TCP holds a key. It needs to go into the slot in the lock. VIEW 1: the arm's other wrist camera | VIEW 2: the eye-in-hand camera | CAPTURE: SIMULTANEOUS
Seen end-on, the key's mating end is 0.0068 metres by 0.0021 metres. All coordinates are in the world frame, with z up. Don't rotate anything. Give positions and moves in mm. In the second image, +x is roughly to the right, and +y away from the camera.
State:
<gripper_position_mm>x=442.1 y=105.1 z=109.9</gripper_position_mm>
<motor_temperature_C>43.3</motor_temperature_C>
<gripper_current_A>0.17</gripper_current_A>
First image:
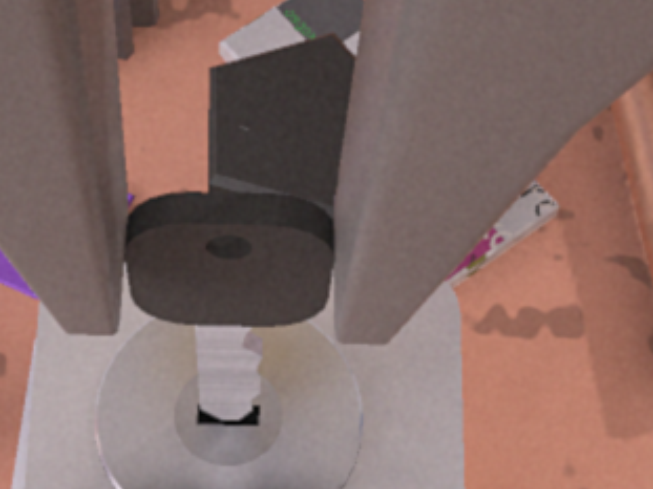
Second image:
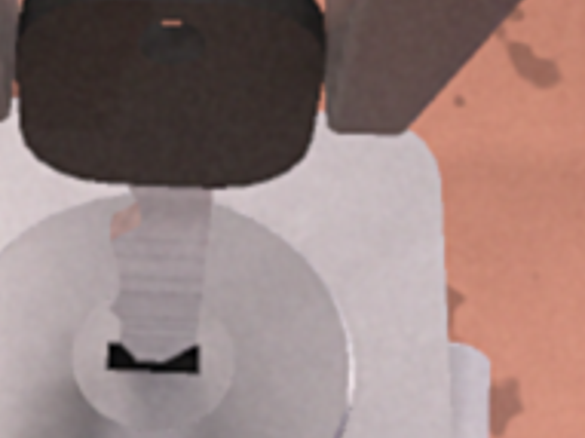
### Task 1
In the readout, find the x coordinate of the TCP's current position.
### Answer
442.1 mm
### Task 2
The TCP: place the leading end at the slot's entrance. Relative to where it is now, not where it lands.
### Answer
x=0.2 y=-0.1 z=-1.4
